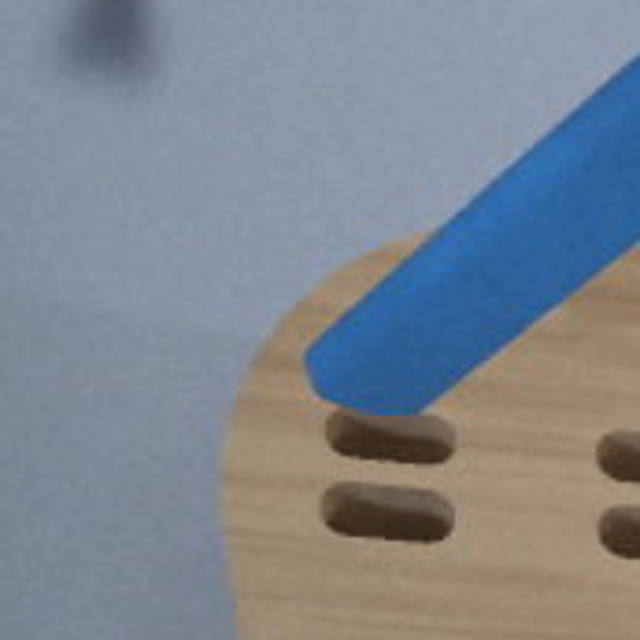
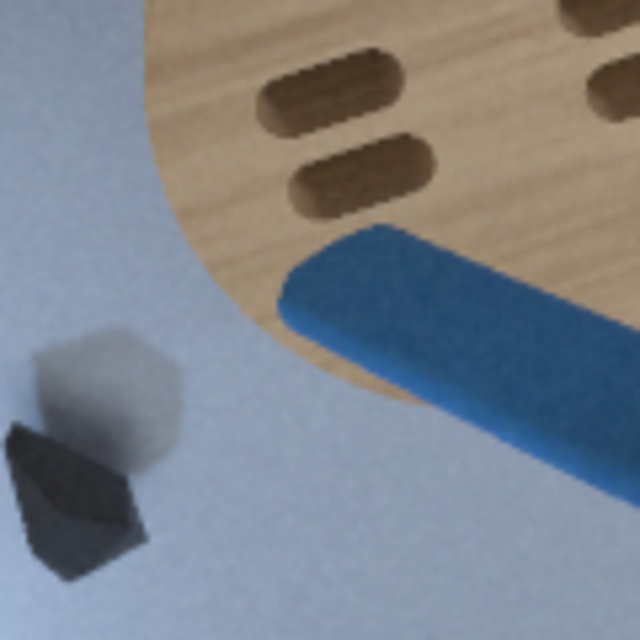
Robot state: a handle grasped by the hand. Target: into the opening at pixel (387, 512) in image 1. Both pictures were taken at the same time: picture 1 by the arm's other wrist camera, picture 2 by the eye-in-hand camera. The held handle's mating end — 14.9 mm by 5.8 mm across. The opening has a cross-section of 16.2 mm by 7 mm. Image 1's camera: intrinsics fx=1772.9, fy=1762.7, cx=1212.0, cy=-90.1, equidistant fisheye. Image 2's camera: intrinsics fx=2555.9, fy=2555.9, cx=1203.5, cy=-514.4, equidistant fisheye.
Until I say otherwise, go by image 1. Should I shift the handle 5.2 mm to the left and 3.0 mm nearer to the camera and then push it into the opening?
Not yet. That move goes the wrong way. Tilt the handle's back end 26.9° to the left and 2.2° nearer to the camera, pivoting on its leading end. Turn it 2.7° clockwise, as seen from its back end. Move the handle 5.2 mm to the right and 3.0 mm nearer to the camera. Then slide it straight in.

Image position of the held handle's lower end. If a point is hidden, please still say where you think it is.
(348, 394)

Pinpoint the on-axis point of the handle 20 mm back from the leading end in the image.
(442, 314)

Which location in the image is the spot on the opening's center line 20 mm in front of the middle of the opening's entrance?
(393, 436)

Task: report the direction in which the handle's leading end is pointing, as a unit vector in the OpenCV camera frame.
[-0.76, 0.56, 0.33]

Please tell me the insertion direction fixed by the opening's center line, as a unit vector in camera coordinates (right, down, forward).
[-0.41, 0.68, 0.61]

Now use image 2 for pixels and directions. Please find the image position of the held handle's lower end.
(322, 268)

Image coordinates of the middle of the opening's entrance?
(362, 178)

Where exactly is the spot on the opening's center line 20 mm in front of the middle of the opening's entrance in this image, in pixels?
(380, 264)

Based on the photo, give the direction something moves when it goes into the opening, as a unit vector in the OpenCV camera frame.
[-0.38, -0.17, 0.91]

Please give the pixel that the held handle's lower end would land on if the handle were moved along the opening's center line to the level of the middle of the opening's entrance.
(306, 168)

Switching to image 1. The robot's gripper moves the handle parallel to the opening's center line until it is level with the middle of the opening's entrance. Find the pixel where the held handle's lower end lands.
(345, 484)

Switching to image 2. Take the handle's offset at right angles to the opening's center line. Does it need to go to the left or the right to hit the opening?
right
